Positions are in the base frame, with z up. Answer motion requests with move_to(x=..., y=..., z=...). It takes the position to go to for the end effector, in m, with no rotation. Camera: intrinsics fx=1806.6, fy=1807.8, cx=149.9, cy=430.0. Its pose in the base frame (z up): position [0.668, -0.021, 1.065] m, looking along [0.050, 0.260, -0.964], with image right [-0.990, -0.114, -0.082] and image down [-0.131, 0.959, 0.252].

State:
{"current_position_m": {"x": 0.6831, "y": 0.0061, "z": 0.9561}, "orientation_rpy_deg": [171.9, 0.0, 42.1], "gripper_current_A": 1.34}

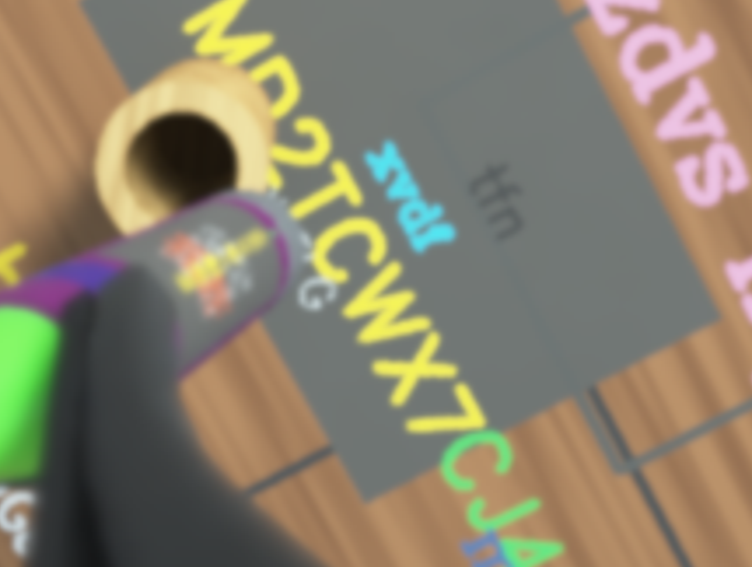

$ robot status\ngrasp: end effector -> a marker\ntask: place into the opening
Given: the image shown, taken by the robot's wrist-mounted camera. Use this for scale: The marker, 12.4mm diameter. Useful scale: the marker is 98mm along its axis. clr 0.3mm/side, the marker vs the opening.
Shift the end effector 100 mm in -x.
move_to(x=0.5831, y=0.0061, z=0.9561)
